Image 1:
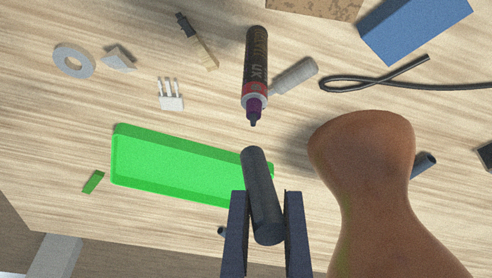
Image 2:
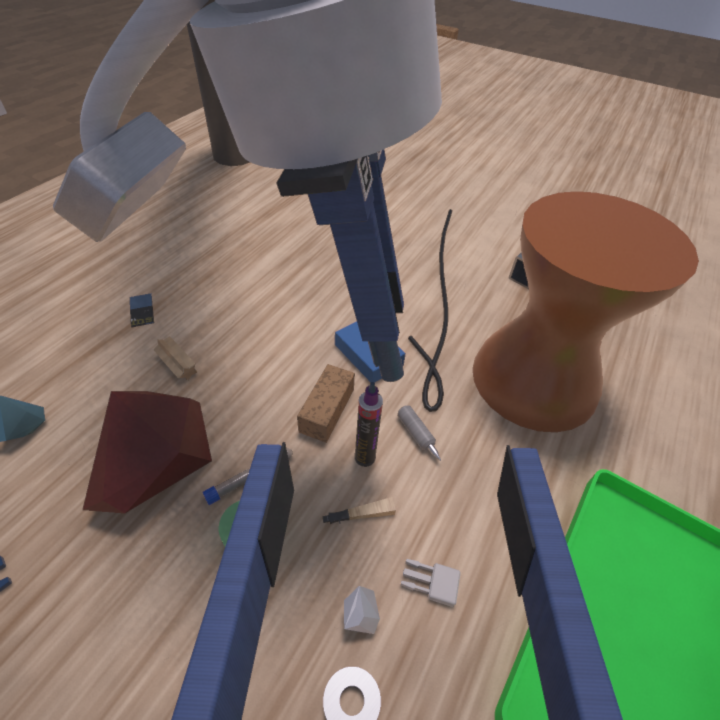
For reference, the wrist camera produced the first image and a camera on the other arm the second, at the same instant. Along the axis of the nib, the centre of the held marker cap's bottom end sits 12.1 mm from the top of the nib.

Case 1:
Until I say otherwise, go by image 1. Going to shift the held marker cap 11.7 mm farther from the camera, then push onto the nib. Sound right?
Not yet. That move goes the wrong way. Tilt the held marker cap's tail end 9 deg left and 19 deg farther from the camera, pivoting on its leading end. Shift the held marker cap 11.7 mm closer to the camera. Then guide it straight on.
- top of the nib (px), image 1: (253, 125)
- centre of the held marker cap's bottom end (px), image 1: (251, 155)
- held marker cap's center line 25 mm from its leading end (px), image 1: (259, 185)
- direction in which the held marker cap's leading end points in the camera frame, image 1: [-0.12, -0.53, 0.84]
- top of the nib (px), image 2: (372, 383)
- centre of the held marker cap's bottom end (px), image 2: (392, 375)
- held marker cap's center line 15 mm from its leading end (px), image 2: (388, 355)
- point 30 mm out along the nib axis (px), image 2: (375, 351)
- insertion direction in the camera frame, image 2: [-0.04, 0.65, 0.76]
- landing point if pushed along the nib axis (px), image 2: (391, 387)
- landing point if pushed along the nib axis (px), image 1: (252, 138)
